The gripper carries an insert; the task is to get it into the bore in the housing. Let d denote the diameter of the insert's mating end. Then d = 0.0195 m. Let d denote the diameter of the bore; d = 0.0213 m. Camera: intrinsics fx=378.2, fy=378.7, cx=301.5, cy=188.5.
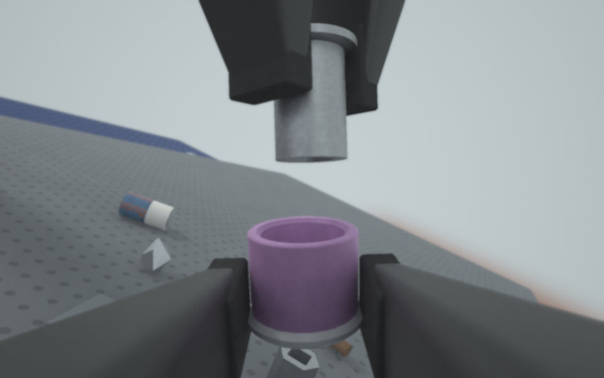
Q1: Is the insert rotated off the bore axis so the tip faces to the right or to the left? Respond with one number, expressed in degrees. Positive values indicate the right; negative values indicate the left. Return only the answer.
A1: 0

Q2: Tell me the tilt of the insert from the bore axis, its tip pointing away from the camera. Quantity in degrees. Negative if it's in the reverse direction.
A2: -10

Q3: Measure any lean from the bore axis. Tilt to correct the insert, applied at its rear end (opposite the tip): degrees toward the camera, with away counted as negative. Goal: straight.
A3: 10°

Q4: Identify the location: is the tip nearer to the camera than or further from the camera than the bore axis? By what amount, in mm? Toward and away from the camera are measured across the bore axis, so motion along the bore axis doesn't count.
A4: further, 10 mm

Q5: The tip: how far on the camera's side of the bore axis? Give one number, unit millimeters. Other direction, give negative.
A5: -10

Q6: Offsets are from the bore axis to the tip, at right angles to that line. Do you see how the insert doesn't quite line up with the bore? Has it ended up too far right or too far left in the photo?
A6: It's ended up too far right.

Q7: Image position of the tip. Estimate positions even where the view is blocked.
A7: (311, 159)

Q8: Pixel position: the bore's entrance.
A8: (302, 228)

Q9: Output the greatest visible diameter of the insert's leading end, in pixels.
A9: 72 px

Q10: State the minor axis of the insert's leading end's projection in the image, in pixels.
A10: 7 px

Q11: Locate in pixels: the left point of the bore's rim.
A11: (260, 230)

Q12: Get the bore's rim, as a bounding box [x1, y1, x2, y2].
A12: [260, 218, 345, 241]

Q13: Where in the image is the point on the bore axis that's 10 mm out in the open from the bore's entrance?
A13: (301, 189)

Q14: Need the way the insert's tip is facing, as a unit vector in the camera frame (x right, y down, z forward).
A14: [0.03, 1.00, -0.01]

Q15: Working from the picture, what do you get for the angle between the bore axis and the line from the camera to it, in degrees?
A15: 75 deg

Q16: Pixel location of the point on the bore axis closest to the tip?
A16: (300, 163)

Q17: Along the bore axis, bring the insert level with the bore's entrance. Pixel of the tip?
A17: (312, 218)
